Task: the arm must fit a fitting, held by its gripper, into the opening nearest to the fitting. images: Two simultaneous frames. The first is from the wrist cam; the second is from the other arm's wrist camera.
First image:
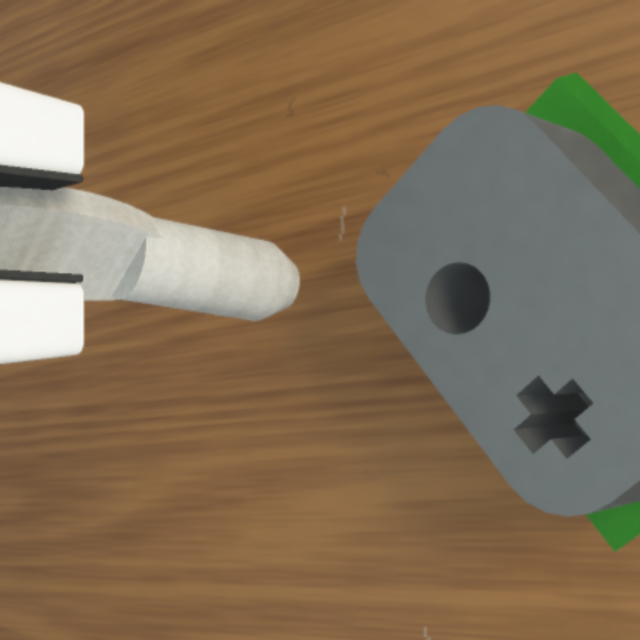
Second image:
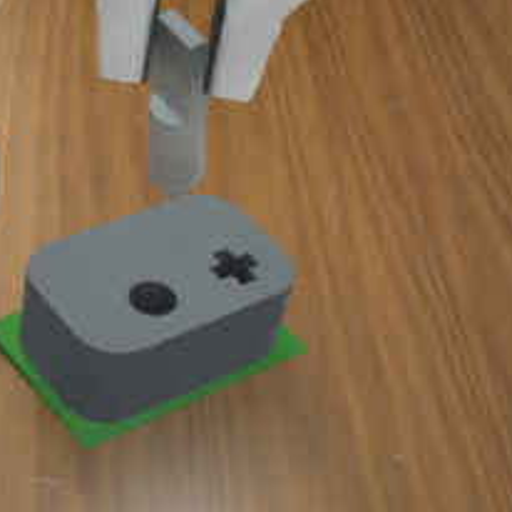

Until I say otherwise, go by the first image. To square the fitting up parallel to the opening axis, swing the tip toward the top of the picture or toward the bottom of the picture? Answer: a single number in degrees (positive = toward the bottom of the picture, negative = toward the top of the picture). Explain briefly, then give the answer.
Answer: Tip at [284, 285]
30 mm back along its center line: [70, 246]
If it were straight, that would be at [108, 271]
The difference has a component of 22.5 px toward the top of the picture
At about 9.15 px/mm, that's 22.5 / 9.15 = 2.5 mm
Its back end leans asin(2.5 / 30) = 5° that way, so its tip points toward the bottom of the picture
Final answer: -5

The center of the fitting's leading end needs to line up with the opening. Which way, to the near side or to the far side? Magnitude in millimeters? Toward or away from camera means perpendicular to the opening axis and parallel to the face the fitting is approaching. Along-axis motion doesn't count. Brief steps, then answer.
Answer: The first image: tip at [284, 285], opening at [457, 298]
The second image: tip at [175, 184], opening at [153, 298]
Let g be the gap along the axis, d the offset away from the first image's camera, and s the offset downward in the first image
s ≈ 0.2 mm
In the first image it looks 21.3 mm out along the axis: 0.49 g + 0.87 d = 21.3
In the second image it looks 22.0 mm out along the axis: 0.74 g - 0.68 d - 0.04 s = 22.0
Solving: g = 34.4 mm, d = 5.1 mm
Final answer: Near side, 5.1 mm

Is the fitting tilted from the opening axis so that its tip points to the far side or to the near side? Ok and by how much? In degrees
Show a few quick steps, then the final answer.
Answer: If it were straight, the fitting would be seen about 39° from end-on
It's seen about 54° from end-on
Its back end leans 54 - 39 = 15° to the far side, so its tip points to the near side
Final answer: Near side, 15°
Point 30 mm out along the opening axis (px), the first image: [336, 288]
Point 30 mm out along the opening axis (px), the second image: [175, 187]
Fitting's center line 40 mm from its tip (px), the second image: [180, 35]
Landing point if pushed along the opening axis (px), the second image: [149, 313]
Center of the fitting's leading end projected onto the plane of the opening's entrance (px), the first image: [427, 297]

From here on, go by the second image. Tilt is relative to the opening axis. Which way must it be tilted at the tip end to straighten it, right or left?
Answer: left

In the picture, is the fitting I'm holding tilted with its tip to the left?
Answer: No
